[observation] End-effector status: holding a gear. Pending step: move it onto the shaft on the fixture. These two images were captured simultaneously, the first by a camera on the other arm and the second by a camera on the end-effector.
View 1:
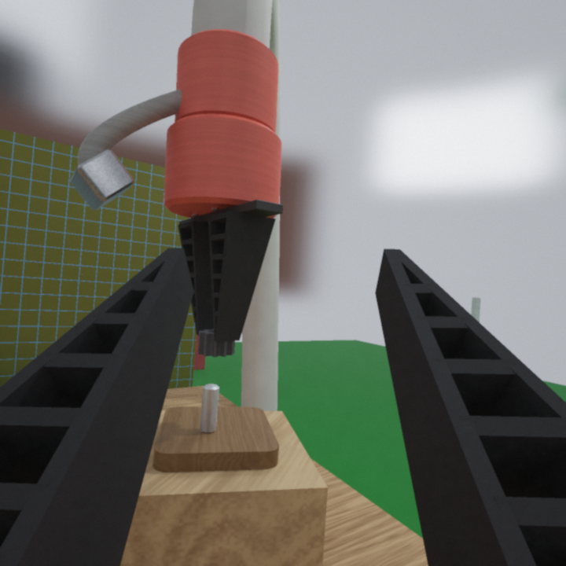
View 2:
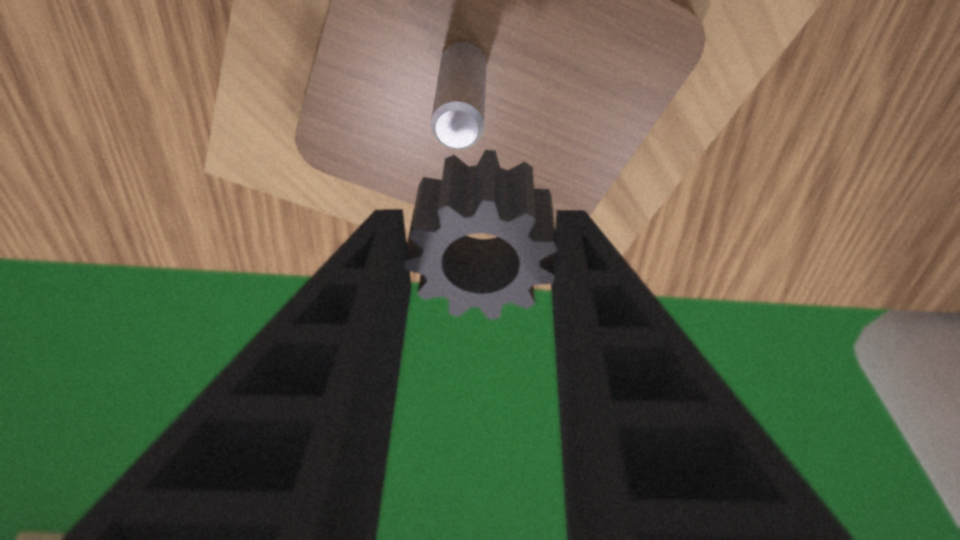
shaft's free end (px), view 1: (211, 385)
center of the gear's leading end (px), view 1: (216, 353)
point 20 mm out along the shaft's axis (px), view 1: (213, 358)
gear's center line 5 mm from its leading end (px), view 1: (216, 346)
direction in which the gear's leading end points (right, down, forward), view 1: [-0.04, 1.00, 0.01]
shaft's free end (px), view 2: (457, 129)
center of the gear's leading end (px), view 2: (483, 210)
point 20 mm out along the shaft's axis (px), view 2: (451, 182)
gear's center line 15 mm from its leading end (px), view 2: (480, 259)
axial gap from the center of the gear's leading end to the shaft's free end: 22 mm
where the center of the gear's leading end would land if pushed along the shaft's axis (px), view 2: (485, 149)
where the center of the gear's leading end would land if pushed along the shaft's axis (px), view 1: (214, 382)
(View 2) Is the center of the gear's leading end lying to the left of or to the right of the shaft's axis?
right
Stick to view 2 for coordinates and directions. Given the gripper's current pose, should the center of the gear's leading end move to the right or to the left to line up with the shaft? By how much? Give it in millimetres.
left, 6 mm
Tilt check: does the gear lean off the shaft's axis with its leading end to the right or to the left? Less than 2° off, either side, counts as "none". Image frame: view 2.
none
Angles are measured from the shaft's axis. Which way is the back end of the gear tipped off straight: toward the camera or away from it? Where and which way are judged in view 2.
The back end is tipped toward the camera.
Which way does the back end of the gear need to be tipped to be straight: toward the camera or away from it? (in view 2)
The back end needs to be tipped away from the camera.
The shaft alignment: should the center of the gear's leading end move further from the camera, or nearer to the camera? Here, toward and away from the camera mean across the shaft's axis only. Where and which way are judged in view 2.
nearer
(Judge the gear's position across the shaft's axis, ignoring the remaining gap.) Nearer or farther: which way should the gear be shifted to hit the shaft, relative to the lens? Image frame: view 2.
Nearer
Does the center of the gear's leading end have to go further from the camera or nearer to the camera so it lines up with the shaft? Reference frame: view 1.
nearer
